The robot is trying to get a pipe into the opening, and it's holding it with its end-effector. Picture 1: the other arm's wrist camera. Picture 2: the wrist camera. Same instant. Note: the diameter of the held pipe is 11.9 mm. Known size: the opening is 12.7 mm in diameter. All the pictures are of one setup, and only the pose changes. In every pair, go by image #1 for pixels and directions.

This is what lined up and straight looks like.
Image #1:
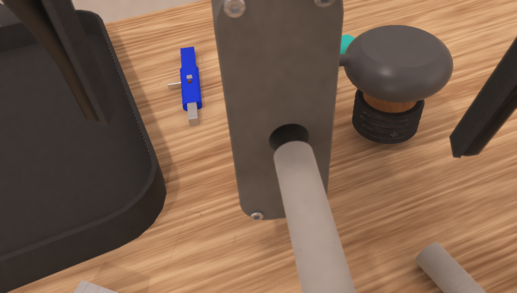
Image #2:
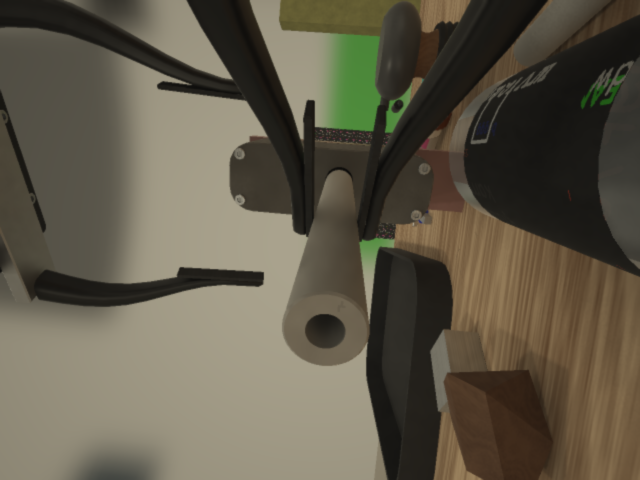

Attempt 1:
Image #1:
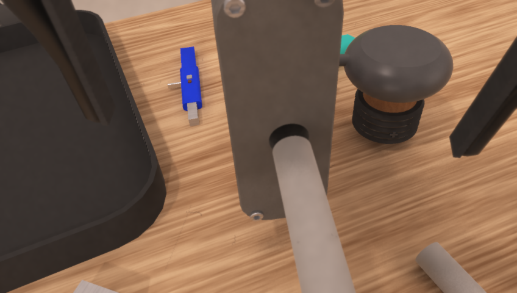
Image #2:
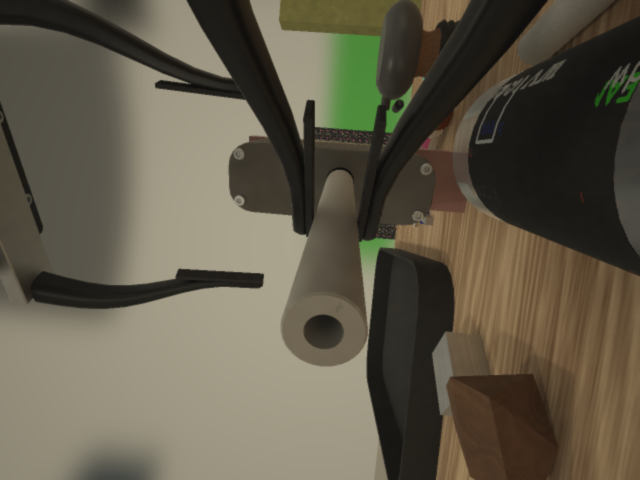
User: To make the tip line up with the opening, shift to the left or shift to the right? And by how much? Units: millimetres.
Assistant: 0.0 mm

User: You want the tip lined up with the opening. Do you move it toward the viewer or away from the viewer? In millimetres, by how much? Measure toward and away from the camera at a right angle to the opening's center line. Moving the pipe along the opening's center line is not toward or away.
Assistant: Away, 0.1 mm

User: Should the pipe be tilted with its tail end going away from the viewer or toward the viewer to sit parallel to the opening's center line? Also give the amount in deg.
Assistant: 0 degrees

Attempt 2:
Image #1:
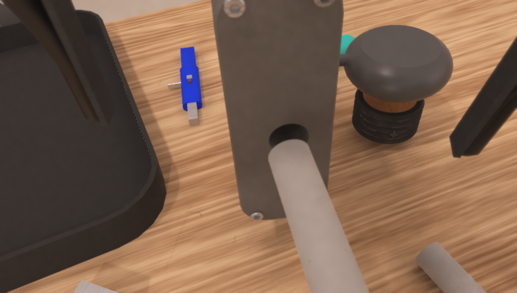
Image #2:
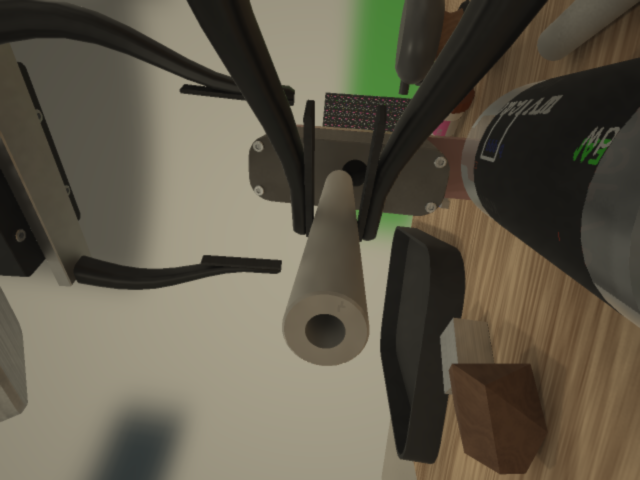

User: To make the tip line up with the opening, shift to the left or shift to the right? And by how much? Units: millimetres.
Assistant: Right, 1.2 mm

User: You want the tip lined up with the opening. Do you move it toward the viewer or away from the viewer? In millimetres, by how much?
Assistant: Away, 6.7 mm

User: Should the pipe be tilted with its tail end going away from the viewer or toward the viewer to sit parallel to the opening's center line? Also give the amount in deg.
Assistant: Toward, 4 degrees

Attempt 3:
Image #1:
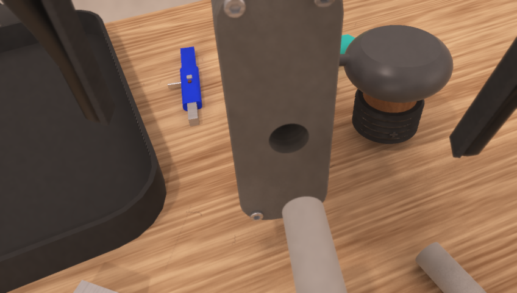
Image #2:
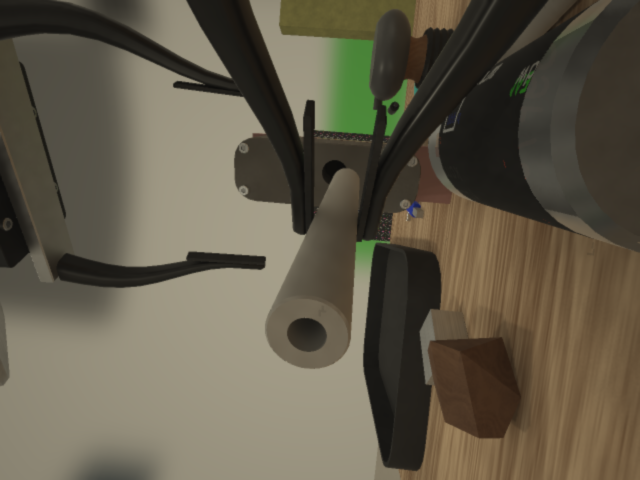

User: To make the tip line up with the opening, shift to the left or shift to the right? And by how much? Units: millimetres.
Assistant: Right, 1.2 mm

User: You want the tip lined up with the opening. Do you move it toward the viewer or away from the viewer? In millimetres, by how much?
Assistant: Toward, 5.5 mm

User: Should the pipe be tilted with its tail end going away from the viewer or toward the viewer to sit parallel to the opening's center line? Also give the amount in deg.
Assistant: Away, 3 degrees

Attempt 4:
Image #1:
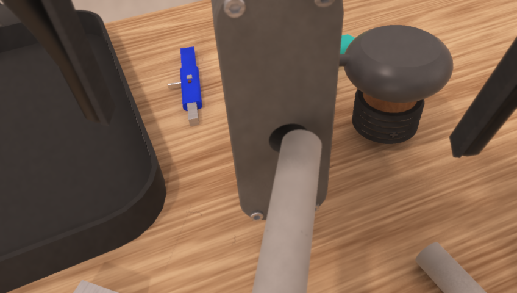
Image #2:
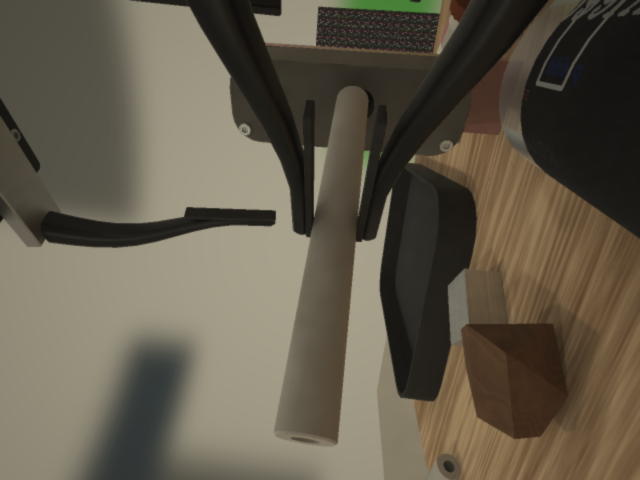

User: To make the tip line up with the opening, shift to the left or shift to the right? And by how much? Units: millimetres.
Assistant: Left, 3.3 mm

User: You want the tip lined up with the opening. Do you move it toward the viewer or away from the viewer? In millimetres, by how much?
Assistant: Away, 1.8 mm

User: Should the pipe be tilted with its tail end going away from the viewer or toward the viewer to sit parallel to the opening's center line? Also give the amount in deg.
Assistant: Away, 5 degrees

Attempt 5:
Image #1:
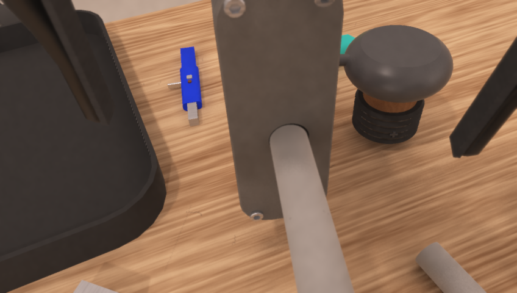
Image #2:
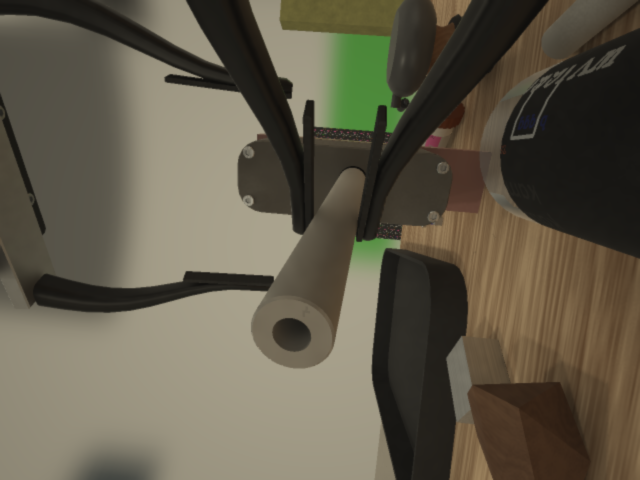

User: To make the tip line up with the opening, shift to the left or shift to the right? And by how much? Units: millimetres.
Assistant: Right, 0.2 mm

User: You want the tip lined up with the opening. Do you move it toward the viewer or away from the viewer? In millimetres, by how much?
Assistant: Away, 0.3 mm

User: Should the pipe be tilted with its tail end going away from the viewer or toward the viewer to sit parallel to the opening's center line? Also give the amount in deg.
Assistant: Away, 5 degrees
